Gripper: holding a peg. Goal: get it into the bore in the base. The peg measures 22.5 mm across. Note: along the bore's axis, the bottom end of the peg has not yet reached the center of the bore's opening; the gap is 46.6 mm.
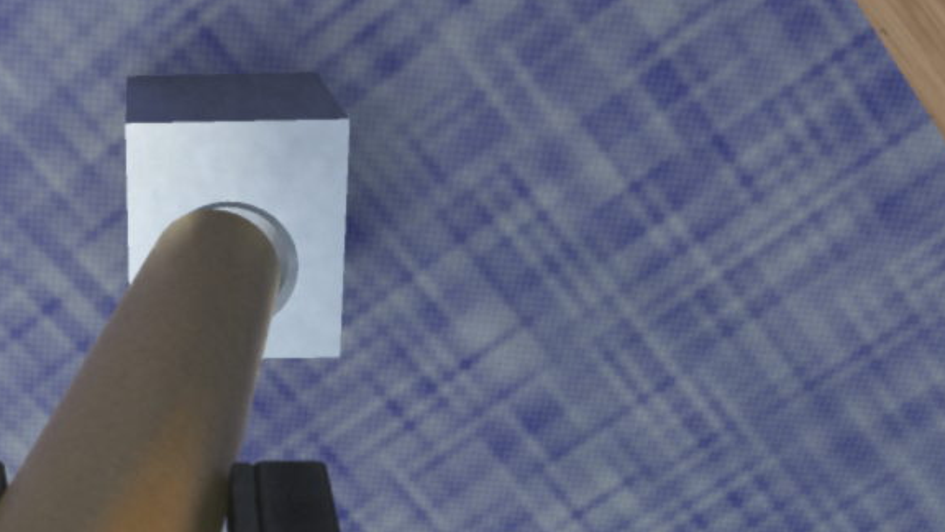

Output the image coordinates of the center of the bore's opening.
(226, 269)
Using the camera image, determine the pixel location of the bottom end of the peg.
(214, 272)
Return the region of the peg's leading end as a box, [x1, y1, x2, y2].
[150, 209, 279, 332]
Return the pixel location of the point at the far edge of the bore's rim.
(237, 324)
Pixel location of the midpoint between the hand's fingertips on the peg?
(117, 481)
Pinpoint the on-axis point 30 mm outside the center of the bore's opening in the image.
(239, 329)
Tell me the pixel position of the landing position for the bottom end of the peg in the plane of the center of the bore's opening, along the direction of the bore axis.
(199, 186)
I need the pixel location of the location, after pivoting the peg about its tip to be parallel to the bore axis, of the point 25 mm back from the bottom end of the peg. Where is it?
(225, 336)
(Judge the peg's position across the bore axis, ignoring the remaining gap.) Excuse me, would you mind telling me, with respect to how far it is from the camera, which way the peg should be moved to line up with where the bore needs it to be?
Farther from the camera
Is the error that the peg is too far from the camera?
No
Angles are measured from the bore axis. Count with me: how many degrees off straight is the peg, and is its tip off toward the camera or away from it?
6 degrees, away from the camera.
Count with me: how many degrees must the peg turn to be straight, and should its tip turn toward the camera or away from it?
6 degrees, toward the camera.
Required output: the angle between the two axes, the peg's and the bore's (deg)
12
